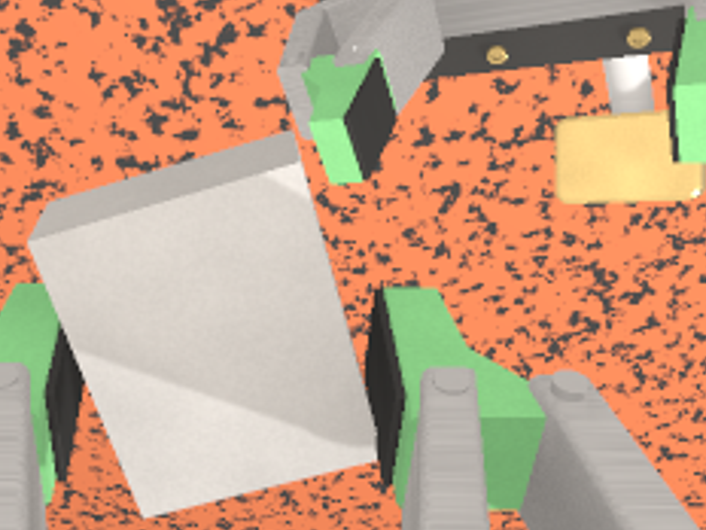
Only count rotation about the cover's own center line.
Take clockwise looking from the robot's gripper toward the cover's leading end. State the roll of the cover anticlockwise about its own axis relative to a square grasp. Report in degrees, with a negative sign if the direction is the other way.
18
